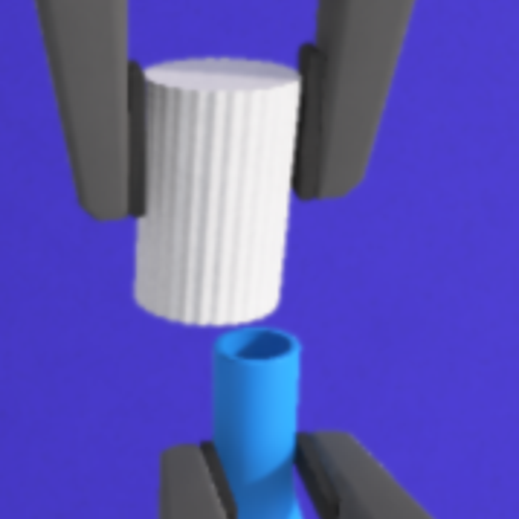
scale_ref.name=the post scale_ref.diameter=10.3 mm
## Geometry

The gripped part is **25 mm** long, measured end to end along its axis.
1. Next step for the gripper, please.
Swing the gripped part's rear end 3° left, pivoting on its leading end. Shift the gripped part 6.0 mm right and 3.6 mm away from the camera. Then guide it straight on.
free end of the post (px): [256, 344]
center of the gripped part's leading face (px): [205, 296]
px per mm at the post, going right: 8.4
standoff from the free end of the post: 7.8 mm
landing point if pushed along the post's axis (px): [205, 357]
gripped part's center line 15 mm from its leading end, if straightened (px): [206, 168]
